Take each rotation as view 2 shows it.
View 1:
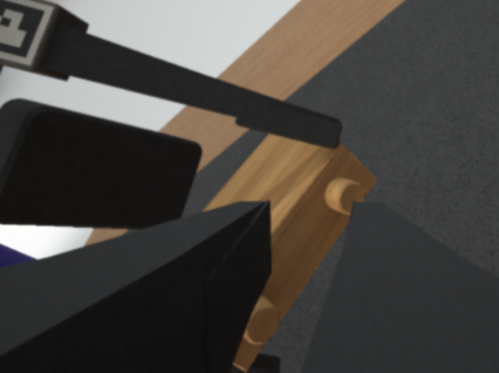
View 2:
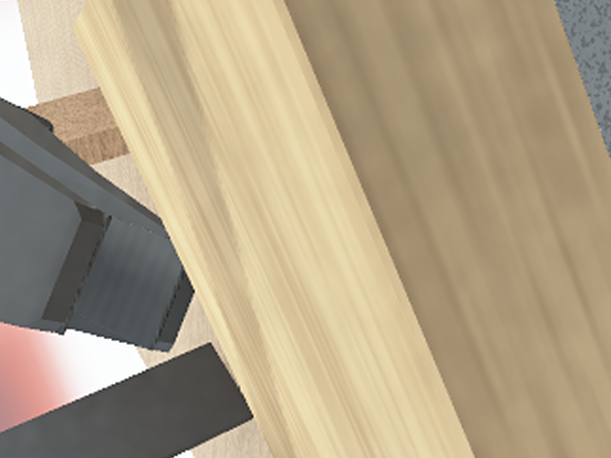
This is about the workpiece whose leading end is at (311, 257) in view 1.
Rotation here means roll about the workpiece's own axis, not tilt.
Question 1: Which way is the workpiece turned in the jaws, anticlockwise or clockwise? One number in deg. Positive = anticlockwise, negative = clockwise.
26.6
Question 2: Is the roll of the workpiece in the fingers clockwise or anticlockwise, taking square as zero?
Anticlockwise
